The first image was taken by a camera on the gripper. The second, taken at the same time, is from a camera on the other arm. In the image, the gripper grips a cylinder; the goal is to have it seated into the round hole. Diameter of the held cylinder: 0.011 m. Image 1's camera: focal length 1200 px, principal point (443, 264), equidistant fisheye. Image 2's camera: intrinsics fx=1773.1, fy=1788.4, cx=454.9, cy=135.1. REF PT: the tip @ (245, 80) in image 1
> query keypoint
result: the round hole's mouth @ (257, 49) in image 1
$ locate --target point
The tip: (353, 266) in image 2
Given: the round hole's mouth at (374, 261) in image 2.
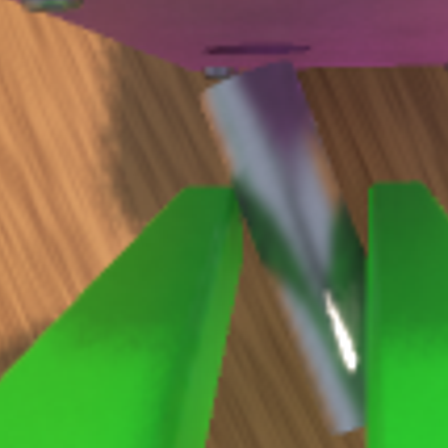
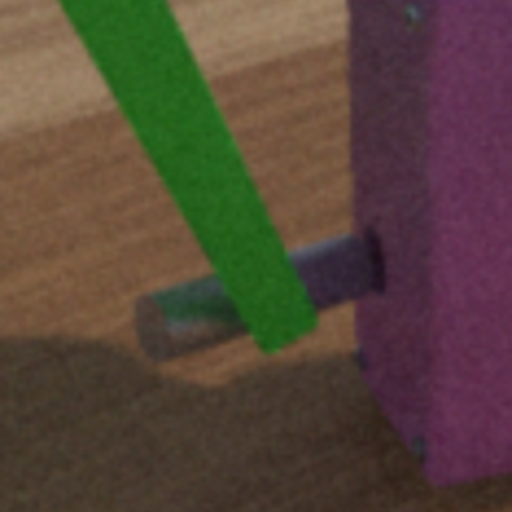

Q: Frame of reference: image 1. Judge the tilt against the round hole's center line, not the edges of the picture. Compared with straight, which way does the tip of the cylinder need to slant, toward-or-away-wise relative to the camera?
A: Toward the camera
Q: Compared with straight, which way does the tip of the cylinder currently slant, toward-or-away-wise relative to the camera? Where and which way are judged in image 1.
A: Away from the camera
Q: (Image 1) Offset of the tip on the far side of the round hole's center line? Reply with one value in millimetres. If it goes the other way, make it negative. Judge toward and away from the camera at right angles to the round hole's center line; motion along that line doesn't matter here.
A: 1.2
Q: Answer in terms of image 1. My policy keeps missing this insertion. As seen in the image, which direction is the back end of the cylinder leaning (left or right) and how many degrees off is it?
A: Right, 19 degrees
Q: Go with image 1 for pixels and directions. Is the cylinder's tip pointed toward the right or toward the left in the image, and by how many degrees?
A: Toward the left, 19°
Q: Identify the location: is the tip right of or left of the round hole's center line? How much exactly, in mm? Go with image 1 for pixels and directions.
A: 1.4 mm left
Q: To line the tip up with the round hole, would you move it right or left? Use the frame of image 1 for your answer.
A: Right
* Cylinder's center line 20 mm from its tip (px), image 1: (310, 250)
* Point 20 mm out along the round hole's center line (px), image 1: (260, 232)
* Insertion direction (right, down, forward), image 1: [-0.02, -1.00, -0.09]
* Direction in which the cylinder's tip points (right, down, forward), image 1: [-0.36, -0.93, -0.03]
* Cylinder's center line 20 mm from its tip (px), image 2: (255, 296)
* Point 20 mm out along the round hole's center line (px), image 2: (258, 280)
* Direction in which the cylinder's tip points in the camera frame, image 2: [0.75, -0.20, 0.63]
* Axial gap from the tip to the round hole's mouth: 3.3 mm
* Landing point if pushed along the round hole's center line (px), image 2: (372, 262)
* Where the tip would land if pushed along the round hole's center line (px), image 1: (245, 51)
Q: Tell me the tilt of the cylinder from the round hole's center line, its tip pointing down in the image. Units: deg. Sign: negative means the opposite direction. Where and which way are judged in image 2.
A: -6
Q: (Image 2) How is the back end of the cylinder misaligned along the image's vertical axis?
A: Tilted down
